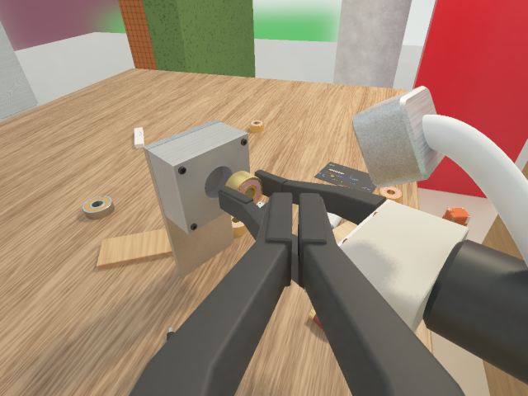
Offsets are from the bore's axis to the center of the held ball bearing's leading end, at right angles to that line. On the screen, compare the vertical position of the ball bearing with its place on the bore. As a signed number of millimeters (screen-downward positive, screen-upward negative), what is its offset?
-5 mm
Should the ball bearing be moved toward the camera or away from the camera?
toward the camera
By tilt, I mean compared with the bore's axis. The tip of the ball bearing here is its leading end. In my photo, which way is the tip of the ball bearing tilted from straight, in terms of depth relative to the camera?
Away from the camera
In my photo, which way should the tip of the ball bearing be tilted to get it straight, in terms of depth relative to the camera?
Toward the camera
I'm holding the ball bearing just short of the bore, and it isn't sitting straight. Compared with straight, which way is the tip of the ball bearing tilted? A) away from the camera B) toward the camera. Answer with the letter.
A
